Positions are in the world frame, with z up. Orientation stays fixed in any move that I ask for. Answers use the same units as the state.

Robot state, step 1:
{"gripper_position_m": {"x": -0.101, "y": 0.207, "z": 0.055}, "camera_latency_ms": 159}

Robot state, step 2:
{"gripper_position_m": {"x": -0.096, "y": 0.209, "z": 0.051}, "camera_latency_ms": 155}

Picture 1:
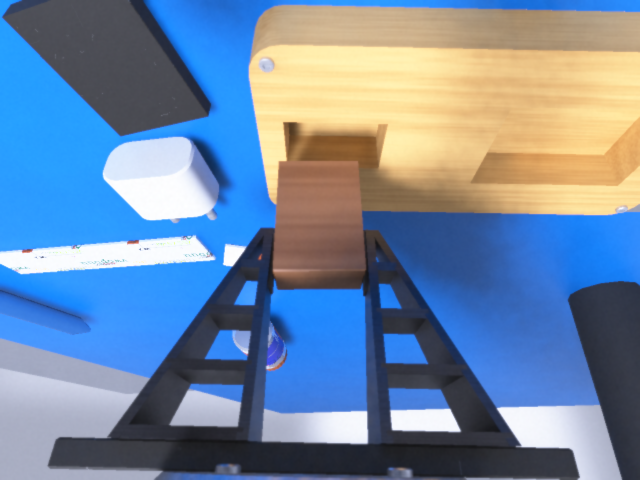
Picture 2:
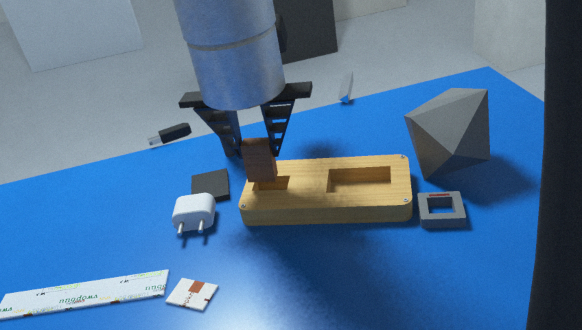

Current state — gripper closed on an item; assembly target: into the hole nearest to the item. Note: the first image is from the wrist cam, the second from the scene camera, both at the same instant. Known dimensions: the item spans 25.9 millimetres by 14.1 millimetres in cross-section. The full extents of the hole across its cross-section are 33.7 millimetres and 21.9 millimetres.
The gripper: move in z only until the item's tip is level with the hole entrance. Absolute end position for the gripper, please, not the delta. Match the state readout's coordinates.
{"x": -0.096, "y": 0.209, "z": 0.042}
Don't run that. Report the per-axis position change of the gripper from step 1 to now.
{"x": 0.005, "y": 0.002, "z": -0.004}
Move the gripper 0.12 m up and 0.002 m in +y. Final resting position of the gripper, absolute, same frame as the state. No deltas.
{"x": -0.096, "y": 0.211, "z": 0.171}
